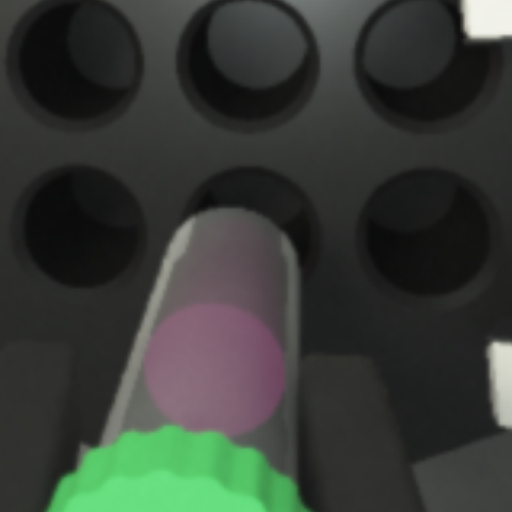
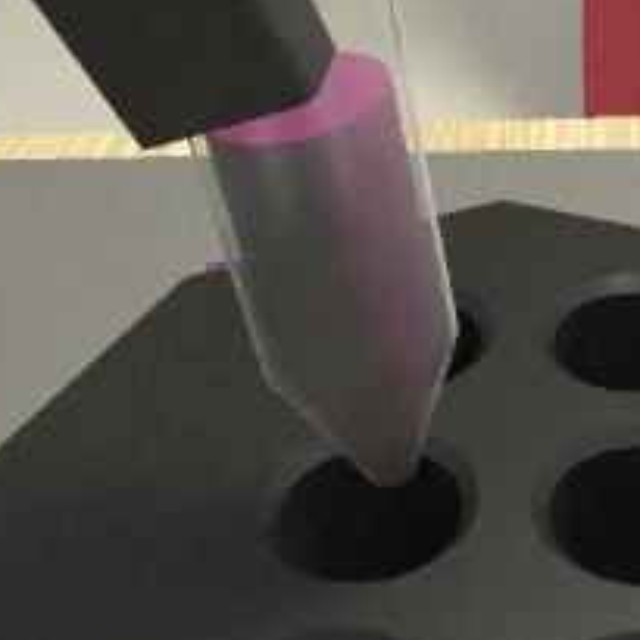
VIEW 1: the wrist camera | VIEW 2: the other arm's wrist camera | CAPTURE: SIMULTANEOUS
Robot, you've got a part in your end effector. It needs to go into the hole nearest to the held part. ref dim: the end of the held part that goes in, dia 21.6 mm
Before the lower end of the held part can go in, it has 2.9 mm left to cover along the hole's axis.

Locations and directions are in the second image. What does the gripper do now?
Swing the part's back end 4° right, pivoting on its tip. Shift the part 3 mm left and 1 mm closer to the camera. Then push it straight in.
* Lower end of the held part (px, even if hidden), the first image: (239, 225)
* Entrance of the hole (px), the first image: (250, 236)
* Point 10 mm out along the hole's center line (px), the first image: (246, 255)
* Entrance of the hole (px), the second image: (368, 499)
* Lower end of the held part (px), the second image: (392, 471)
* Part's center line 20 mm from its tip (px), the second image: (357, 337)
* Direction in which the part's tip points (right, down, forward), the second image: [0.16, 0.76, 0.63]
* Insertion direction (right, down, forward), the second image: [0.08, 0.76, 0.64]
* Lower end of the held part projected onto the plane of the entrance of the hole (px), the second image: (395, 488)
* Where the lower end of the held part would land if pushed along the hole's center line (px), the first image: (240, 220)
